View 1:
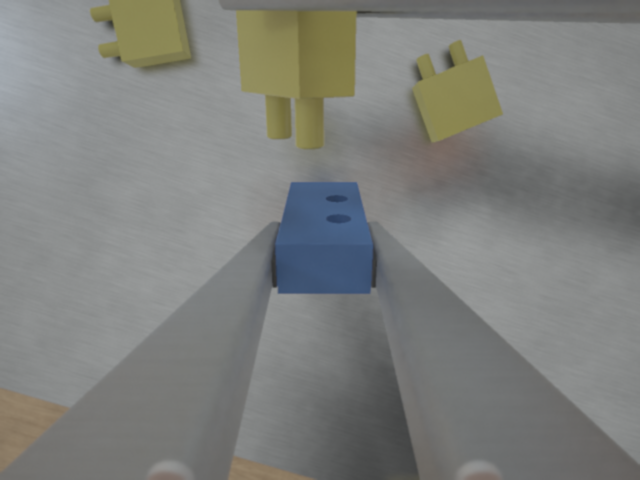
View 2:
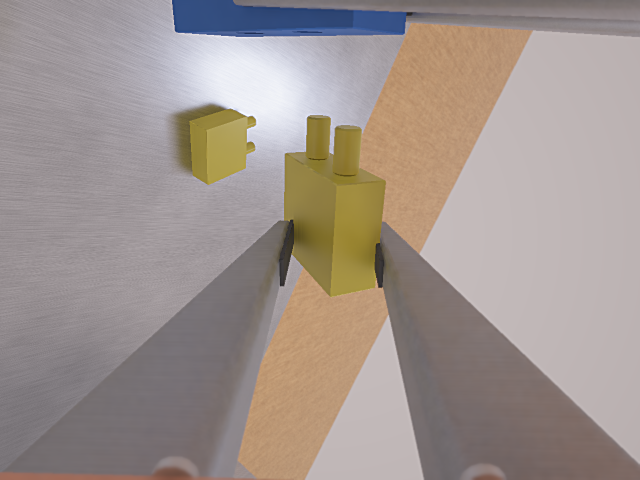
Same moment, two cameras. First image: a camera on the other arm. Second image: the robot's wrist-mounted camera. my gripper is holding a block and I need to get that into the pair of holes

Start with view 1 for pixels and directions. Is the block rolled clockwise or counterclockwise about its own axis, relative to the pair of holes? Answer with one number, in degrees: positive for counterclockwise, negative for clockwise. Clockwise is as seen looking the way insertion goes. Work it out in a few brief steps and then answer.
Across its tip, its midline runs from (282, 143) to (305, 141)
Matched to the pair of holes, that would run from (280, 142) to (306, 142)
So it's rolled about 30° counterclockwise
Final answer: 30

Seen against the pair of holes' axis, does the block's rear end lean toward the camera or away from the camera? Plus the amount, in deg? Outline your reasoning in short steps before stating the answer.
If it were straight, the block would be seen about 79° from end-on
It's seen about 81° from end-on
Its rear end leans 81 - 79 = 2° away from the camera, so its tip points toward the camera
Final answer: 2 degrees away

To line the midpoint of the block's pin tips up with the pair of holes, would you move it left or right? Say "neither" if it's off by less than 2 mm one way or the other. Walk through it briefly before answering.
Tip at (293, 142), pair of holes at (337, 208)
Gap along the axis ≈ 26.4 mm
Pushed straight in, it lands at (295, 218)
Its miss has a component of 41.8 px left
Scale that way ≈ 2.78 px/mm
Offset = 41.8 / 2.78 = 15.0 mm
Final answer: right

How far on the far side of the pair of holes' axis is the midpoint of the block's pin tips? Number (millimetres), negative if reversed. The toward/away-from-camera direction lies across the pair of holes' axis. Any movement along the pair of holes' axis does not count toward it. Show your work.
View 1: tip at (293, 142), pair of holes at (337, 208)
View 2: tip at (332, 121), pair of holes at (277, 32)
Let g be the gap along the axis, d the offset away from view 1's camera, and s the offset to the right in view 1
s ≈ -15.0 mm
In view 1 it looks 21.1 mm out along the axis: 0.94 g + 0.33 d + 0.02 s = 21.1
In view 2 it looks 17.9 mm across the axis (right is positive): -0.75 d - 0.66 s = 17.9
Solving: g = 26.5 mm, d = -10.7 mm
Final answer: -10.7

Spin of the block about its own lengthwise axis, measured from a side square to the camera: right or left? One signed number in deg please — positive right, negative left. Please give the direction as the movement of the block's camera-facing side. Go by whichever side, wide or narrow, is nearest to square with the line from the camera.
26

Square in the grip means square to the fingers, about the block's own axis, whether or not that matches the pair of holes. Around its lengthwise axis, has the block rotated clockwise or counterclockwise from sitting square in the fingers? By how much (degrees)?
27 degrees clockwise

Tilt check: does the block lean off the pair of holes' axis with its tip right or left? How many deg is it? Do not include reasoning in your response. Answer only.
0 degrees

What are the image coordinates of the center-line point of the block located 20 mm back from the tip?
(291, 76)

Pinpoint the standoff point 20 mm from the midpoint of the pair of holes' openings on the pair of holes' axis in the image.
(338, 154)

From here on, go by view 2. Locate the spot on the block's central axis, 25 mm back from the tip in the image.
(329, 192)

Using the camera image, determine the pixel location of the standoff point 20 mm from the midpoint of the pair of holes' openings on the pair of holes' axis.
(278, 102)

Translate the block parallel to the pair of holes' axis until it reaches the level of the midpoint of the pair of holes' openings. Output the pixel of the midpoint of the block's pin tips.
(335, 34)
